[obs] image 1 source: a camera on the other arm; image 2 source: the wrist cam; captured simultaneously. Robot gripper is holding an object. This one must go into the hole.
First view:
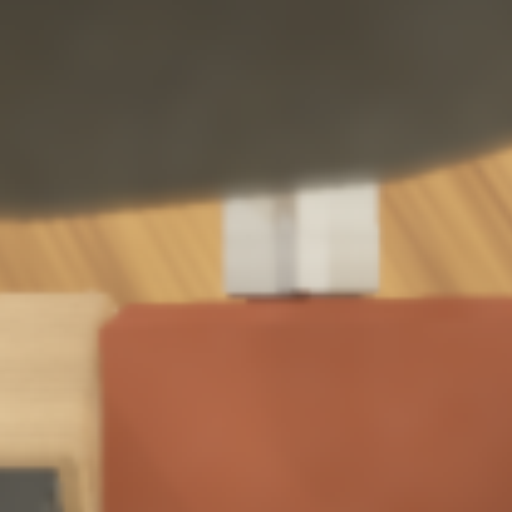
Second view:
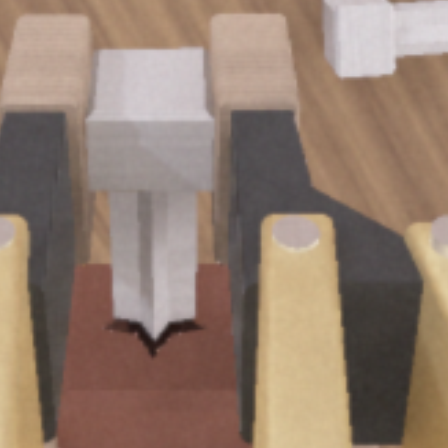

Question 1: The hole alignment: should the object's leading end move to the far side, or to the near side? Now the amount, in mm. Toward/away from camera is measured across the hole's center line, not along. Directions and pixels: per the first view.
near side, 0.1 mm
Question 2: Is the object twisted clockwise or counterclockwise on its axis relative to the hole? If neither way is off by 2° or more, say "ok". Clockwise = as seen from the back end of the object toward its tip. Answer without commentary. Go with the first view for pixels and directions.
ok
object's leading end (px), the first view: (302, 299)
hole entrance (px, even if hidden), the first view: (300, 313)
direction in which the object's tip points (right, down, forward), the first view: [0.02, 0.99, -0.14]
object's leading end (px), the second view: (155, 309)
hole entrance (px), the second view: (153, 315)
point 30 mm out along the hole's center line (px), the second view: (149, 149)
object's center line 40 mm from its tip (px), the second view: (150, 78)
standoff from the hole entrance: 1.1 mm
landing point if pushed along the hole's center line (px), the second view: (155, 314)
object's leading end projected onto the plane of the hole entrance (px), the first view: (303, 313)
